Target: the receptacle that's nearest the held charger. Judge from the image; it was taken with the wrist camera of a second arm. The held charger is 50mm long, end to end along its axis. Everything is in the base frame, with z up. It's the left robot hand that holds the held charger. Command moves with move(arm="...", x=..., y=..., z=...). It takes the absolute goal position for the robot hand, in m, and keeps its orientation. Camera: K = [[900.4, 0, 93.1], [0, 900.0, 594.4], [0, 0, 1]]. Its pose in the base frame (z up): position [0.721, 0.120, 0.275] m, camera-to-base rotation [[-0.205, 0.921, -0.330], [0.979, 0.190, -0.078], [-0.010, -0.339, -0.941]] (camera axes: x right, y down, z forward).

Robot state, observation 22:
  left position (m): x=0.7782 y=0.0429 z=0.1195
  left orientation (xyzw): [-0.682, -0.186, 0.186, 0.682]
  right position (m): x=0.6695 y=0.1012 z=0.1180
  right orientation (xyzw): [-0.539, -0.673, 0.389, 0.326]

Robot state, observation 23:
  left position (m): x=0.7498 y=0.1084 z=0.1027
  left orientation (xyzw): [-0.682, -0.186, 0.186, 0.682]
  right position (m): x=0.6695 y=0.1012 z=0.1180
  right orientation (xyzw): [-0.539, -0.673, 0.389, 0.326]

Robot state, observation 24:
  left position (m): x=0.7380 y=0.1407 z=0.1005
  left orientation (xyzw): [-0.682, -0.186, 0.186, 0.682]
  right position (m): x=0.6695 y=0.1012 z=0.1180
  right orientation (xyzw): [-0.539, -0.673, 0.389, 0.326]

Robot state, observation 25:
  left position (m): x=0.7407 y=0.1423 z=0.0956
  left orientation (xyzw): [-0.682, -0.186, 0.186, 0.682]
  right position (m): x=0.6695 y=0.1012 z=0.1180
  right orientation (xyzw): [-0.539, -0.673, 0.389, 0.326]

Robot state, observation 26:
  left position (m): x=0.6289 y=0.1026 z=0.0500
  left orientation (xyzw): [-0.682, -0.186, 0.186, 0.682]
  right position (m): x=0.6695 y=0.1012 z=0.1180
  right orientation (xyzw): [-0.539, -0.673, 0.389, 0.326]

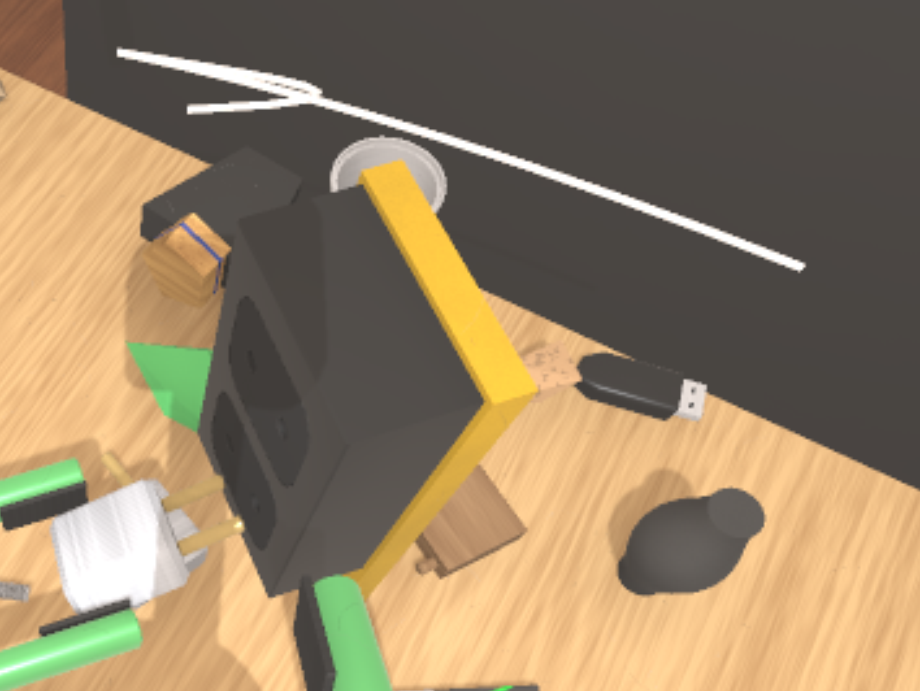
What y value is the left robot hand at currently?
0.1026
